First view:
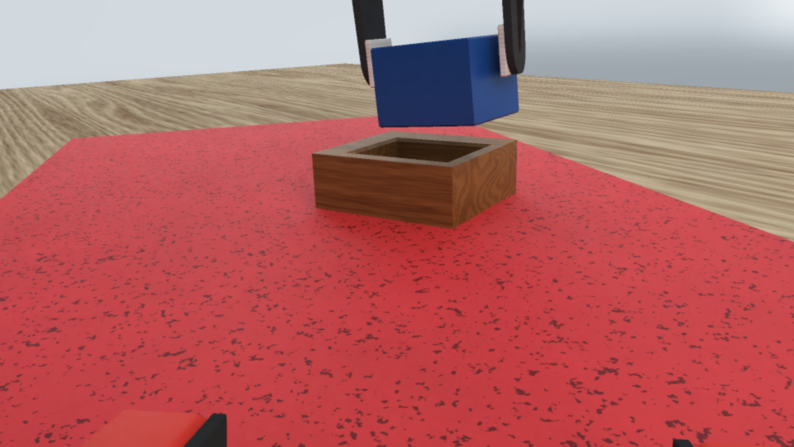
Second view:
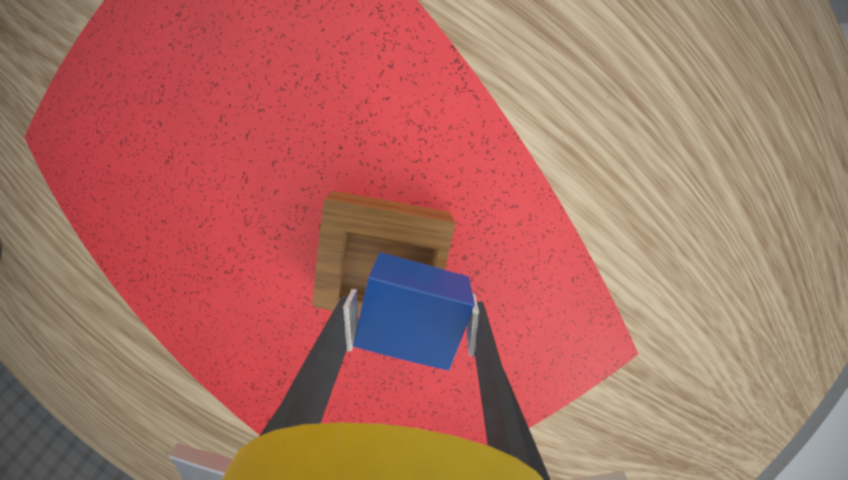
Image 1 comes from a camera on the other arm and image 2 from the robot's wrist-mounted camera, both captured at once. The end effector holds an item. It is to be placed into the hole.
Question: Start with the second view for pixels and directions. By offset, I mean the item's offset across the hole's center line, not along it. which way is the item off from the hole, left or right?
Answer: right

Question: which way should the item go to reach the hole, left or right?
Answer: left

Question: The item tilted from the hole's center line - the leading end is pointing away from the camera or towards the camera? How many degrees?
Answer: 0°

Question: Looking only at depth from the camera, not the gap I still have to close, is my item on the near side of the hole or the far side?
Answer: It's on the far side.

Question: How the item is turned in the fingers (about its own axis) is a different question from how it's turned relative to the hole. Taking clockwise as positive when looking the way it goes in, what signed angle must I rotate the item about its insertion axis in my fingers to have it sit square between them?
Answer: -14°

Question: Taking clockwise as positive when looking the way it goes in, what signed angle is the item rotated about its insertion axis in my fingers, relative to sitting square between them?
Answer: 14°

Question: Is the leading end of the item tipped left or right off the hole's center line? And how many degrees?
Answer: 5° right

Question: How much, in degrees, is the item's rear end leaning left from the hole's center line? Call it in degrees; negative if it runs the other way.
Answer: 5

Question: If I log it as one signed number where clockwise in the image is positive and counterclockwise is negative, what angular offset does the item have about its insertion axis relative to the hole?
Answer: 4°

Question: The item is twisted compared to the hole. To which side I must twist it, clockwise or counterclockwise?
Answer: Counterclockwise
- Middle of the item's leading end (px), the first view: (449, 120)
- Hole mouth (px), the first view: (419, 148)
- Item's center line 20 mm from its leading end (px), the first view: (444, 71)
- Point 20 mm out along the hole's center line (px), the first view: (418, 102)
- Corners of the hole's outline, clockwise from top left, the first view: (349, 152), (397, 137), (488, 144), (446, 161)
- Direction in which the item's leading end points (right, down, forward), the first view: [0.11, 0.96, 0.26]
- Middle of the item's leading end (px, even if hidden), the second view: (414, 295)
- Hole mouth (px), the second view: (385, 275)
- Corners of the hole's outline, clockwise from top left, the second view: (346, 234), (436, 250), (421, 313), (338, 298)
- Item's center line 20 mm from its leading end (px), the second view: (412, 314)
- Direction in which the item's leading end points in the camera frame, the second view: [0.03, -0.30, 0.95]
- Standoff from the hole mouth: 13.7 mm
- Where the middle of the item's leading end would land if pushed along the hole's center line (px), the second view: (414, 284)
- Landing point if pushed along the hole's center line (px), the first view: (449, 152)

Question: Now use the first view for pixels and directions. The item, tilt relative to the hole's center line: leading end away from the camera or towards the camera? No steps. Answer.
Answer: Towards

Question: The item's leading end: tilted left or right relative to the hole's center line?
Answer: Right

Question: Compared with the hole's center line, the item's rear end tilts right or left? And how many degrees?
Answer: 4° left
